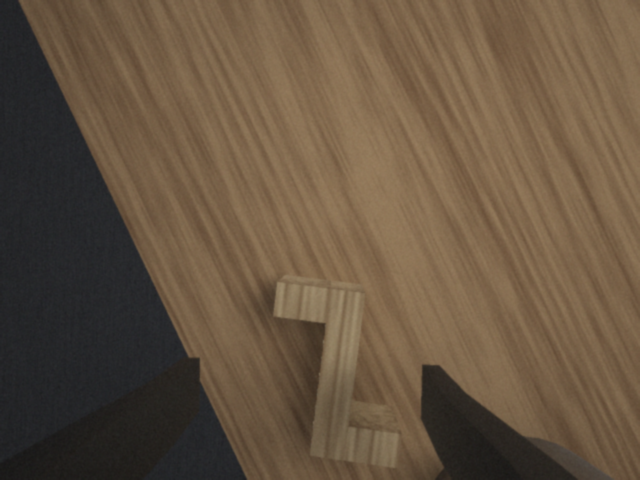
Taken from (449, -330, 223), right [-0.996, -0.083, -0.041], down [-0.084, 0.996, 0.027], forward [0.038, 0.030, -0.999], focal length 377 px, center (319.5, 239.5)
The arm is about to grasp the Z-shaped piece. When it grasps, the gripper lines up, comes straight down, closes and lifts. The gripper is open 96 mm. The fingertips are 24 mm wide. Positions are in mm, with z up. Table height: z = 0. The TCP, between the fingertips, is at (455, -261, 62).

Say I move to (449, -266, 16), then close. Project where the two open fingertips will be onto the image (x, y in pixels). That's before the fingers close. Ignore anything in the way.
(240, 342) and (413, 347)

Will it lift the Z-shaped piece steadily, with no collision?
Yes.

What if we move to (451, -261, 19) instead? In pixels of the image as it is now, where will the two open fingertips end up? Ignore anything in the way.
(235, 352) and (410, 358)

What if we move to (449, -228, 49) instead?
(216, 442) and (420, 450)

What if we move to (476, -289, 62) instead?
(156, 315) and (377, 321)

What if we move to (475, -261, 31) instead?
(182, 356) and (367, 361)
